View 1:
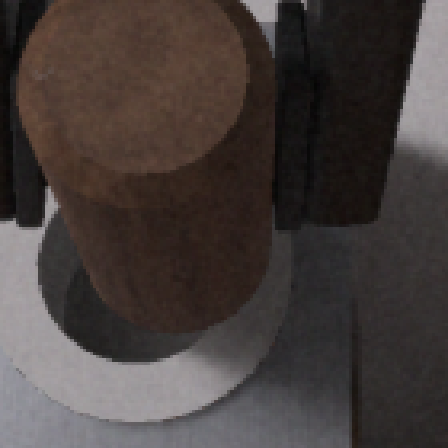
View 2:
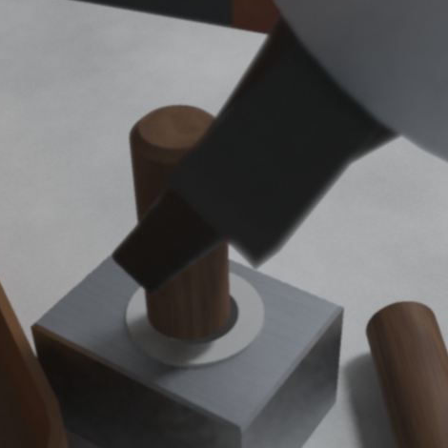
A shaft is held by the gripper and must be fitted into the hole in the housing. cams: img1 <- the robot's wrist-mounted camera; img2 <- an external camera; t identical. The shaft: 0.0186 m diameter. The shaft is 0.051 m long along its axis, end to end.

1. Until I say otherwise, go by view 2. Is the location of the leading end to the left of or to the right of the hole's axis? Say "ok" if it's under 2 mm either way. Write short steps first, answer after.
Leading end at (188, 316), hole at (195, 312)
Gap along the axis ≈ 3.2 mm
Pushed straight in, it lands at (189, 326)
Its miss has a component of 6.6 px to the left
Scale that way ≈ 4.4 px/mm
Offset = 6.6 / 4.4 = 1.5 mm
Answer: ok

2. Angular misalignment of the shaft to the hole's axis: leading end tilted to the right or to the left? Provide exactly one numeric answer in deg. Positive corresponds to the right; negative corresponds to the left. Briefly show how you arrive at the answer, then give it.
Leading end at (188, 316)
50 mm back along its center line: (177, 129)
If it were straight, that would be at (177, 129)
The difference has a component of 0.0 px to the left
At about 5.28 px/mm, that's 0.0 / 5.28 = 0.0 mm
Its upper end leans asin(0.0 / 50) = 0° that way
Answer: 0

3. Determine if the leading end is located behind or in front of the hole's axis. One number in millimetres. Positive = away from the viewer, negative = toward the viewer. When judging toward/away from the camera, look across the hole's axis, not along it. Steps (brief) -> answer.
View 2: leading end at (188, 316), hole at (195, 312)
View 1: leading end at (177, 244), hole at (136, 264)
Let g be the gap along the axis, d the offset away from view 2's camera, and s the offset to the right in view 2
s ≈ -1.5 mm
In view 2 it looks -0.7 mm out along the axis: 0.71 g + 0.7 d = -0.7
In view 1 it looks 4.5 mm across the axis (right is positive): -0.95 d - 0.31 s = 4.5
Solving: g = 3.2 mm, d = -4.2 mm
Answer: -4.2
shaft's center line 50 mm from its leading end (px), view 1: (145, 77)
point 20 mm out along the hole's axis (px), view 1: (120, 214)
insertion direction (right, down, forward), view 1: [0.07, 0.32, 0.95]
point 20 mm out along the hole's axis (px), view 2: (191, 246)
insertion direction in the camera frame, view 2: [0.02, 0.74, 0.68]
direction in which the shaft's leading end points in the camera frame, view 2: [0.02, 0.74, 0.68]
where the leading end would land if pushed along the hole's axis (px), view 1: (178, 252)

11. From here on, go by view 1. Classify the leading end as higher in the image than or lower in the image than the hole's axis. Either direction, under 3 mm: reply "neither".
neither

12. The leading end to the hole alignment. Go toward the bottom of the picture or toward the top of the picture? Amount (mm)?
down, 1.2 mm
